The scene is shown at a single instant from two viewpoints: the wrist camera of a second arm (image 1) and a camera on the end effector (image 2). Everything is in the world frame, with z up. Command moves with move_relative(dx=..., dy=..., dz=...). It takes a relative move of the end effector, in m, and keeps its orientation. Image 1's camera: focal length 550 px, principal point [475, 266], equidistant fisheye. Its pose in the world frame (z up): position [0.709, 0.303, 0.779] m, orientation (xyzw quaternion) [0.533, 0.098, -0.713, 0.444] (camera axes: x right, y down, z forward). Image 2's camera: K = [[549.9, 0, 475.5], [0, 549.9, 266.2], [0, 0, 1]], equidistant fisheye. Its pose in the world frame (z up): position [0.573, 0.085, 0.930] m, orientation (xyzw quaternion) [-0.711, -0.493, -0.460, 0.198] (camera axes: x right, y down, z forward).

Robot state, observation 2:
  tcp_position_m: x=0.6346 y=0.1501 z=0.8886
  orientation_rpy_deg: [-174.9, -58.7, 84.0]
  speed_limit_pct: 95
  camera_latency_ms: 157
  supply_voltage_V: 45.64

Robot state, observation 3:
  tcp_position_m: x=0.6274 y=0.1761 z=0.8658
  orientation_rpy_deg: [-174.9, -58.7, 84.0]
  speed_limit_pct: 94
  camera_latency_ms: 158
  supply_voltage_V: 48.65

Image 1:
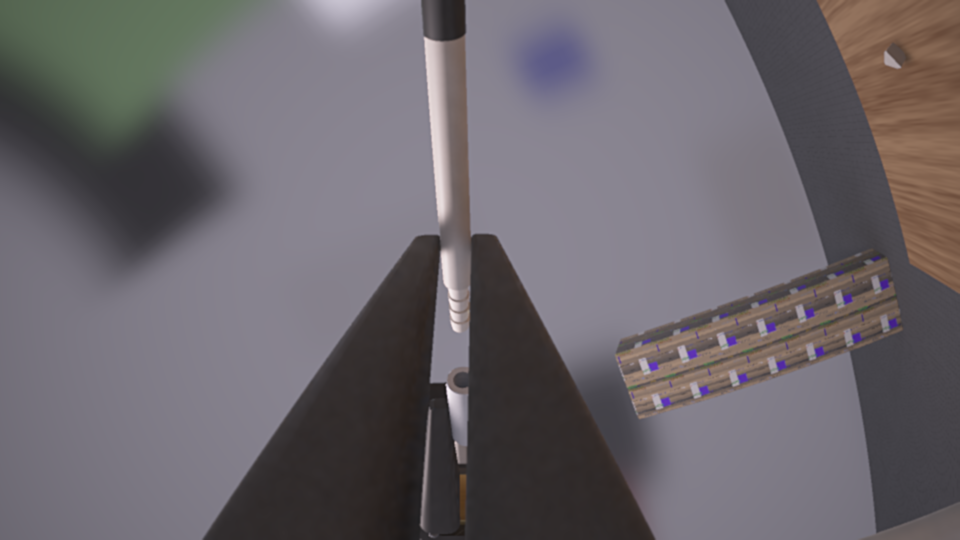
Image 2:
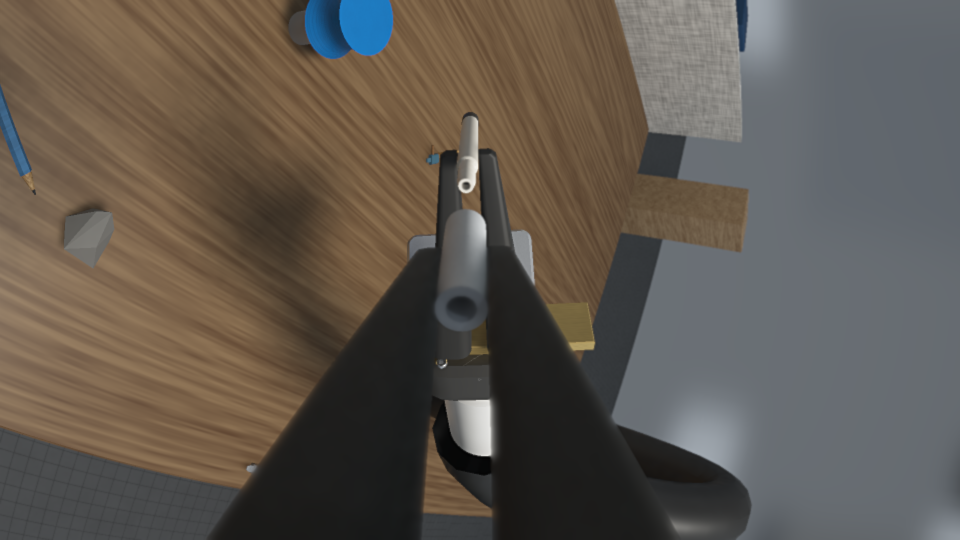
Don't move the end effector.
move_relative(dx=0.0000, dy=0.0000, dz=0.0000)
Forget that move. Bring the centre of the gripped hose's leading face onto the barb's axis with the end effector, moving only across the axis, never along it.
move_relative(dx=-0.0025, dy=-0.0001, dz=-0.0001)
